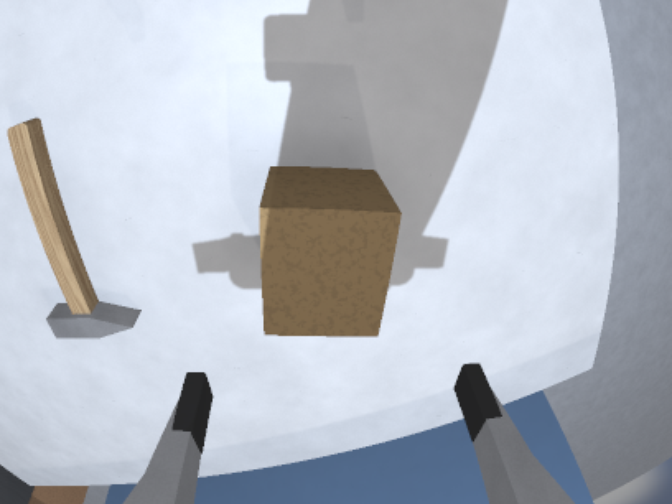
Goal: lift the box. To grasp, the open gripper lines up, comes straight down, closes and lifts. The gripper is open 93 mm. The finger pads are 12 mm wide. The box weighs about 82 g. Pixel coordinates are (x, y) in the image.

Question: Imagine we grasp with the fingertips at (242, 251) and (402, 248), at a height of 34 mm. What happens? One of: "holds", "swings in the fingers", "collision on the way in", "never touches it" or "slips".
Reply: holds
